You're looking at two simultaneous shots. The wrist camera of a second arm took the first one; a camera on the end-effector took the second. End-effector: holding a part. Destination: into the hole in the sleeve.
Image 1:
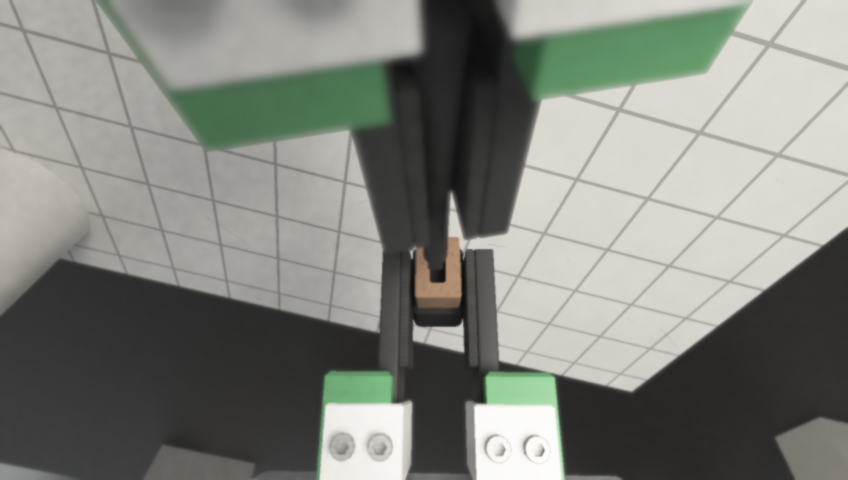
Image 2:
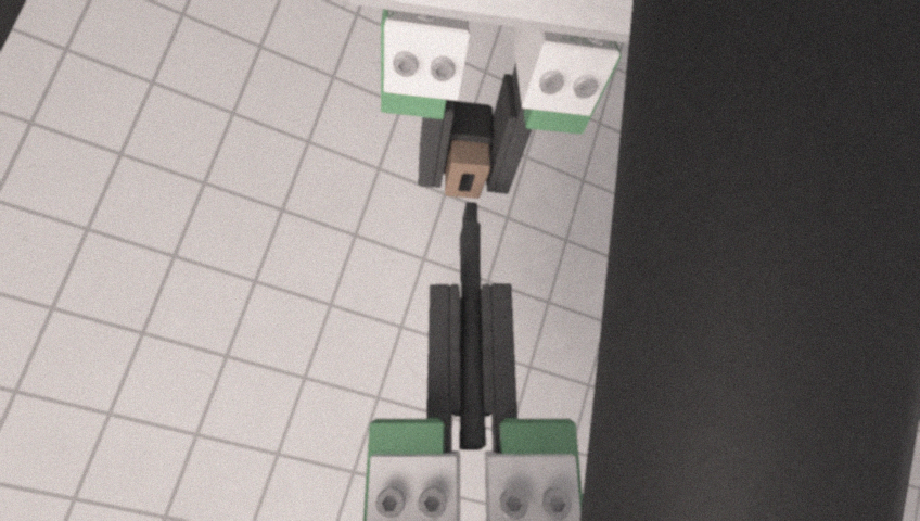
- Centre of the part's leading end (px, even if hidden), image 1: (434, 251)
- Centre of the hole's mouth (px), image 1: (437, 265)
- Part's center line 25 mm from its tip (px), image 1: (435, 201)
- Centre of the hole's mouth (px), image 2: (466, 182)
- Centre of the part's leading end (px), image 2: (469, 210)
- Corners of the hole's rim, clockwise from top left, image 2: (462, 172), (476, 173), (470, 192), (457, 191)
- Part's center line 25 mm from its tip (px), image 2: (470, 286)
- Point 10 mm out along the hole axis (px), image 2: (466, 210)
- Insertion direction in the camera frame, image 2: [0.00, -0.91, 0.42]
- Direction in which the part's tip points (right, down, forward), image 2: [0.00, -0.87, 0.49]
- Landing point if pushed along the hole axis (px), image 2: (469, 180)
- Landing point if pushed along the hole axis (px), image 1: (435, 269)

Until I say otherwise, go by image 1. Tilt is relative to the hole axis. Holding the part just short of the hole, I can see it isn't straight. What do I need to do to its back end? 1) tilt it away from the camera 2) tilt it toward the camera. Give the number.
1

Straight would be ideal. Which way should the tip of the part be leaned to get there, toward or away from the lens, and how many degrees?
Toward the lens, 4°

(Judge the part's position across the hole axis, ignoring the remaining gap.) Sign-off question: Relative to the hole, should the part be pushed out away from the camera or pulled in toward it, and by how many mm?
Out away from the camera, 1.1 mm

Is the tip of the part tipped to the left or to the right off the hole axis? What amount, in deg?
1° left

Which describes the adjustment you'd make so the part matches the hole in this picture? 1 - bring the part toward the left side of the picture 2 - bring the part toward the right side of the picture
2

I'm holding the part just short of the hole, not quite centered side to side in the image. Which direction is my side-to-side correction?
Rightward.

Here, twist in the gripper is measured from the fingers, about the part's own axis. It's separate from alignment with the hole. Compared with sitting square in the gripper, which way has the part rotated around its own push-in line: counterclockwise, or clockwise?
It has rotated clockwise, by 9 degrees.

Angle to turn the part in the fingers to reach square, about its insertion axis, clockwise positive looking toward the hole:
-9°

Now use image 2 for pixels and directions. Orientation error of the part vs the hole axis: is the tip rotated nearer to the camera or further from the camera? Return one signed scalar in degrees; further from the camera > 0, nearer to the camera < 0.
+4

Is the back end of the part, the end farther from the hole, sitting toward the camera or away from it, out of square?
Toward the camera
